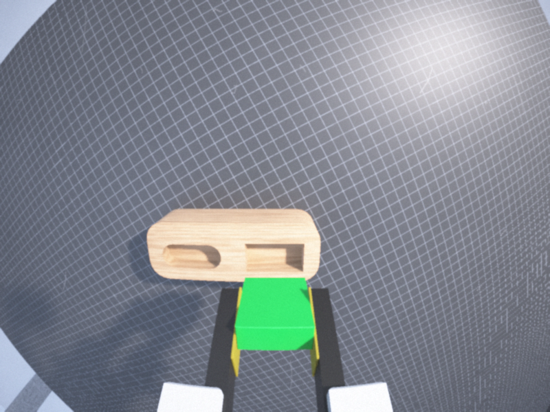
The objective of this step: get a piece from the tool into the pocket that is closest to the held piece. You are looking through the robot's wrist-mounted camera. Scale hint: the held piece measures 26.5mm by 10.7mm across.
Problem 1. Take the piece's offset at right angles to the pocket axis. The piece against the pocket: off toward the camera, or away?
toward the camera

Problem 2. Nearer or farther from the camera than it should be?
nearer
